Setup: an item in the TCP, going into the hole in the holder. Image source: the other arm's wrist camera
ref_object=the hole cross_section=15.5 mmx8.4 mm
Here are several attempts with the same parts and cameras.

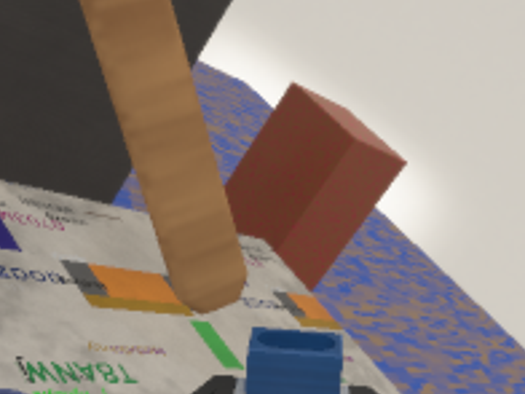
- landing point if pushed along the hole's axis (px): (216, 344)
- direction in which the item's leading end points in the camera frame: [0.23, 0.90, 0.36]
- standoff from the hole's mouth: 8.0 mm

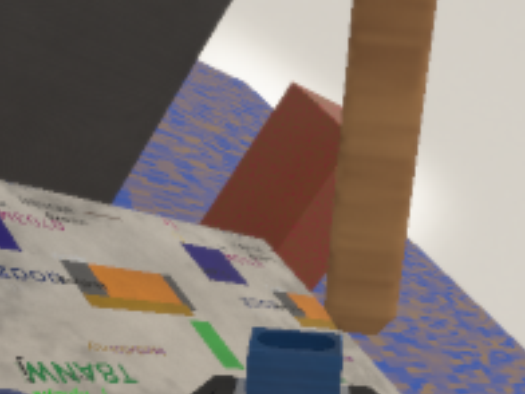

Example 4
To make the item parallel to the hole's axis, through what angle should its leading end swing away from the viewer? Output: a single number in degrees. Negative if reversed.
0
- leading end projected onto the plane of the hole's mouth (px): (356, 341)
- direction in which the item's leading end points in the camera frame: [-0.08, 0.93, 0.36]
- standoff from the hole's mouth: 2.5 mm
